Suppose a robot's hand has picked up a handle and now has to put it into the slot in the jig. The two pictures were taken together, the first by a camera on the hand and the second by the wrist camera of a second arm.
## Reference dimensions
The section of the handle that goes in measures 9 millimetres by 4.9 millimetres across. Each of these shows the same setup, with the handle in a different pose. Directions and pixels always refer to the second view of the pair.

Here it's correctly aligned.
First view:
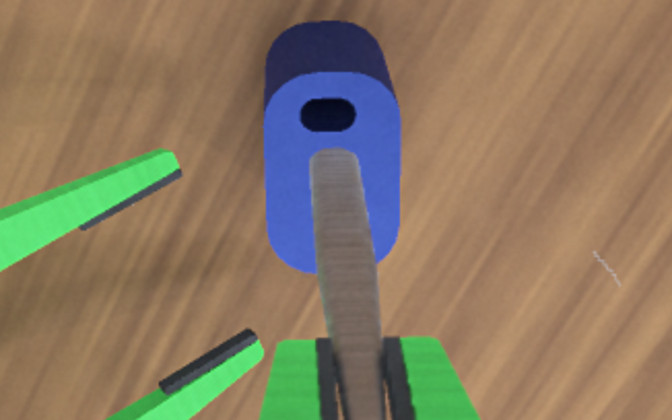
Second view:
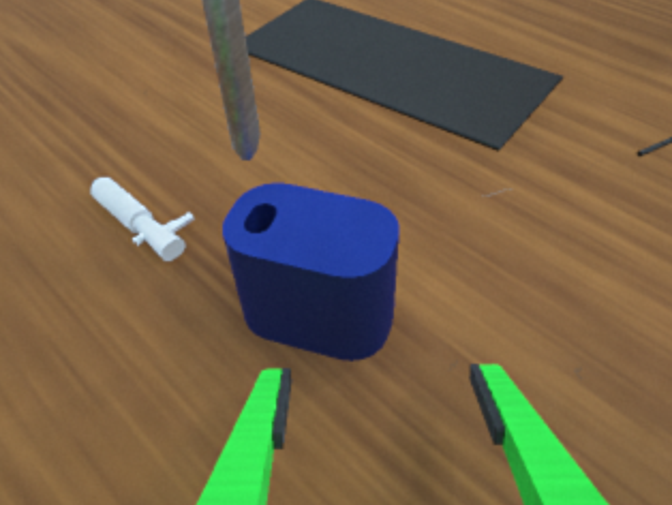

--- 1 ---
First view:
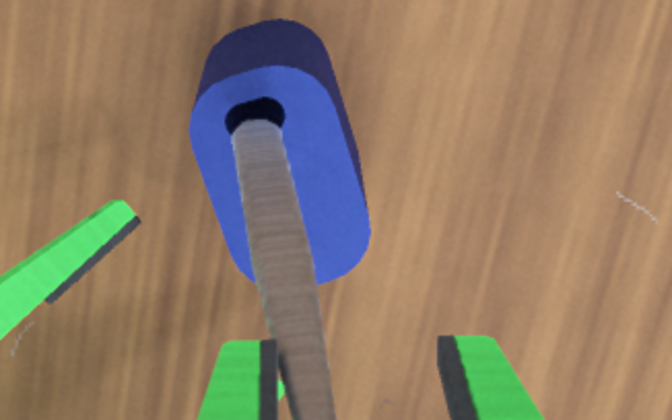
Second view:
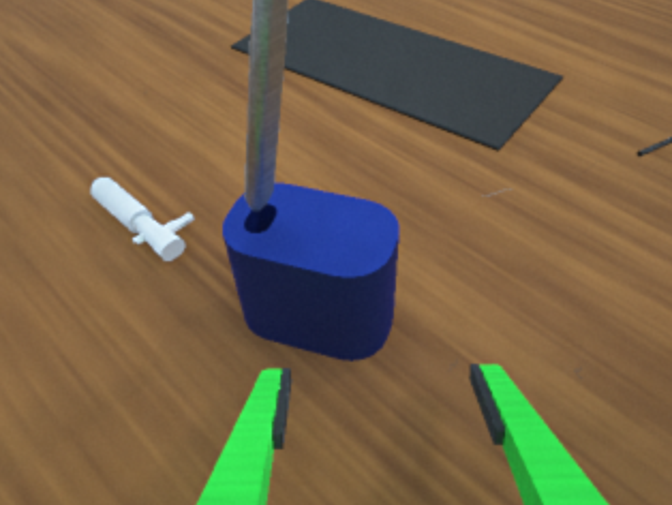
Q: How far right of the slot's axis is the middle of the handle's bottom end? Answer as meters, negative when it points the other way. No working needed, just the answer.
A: +0.0001
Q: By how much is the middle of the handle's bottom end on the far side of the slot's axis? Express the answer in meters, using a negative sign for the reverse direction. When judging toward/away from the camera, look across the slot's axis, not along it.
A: 0.0000
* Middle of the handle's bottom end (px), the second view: (258, 204)
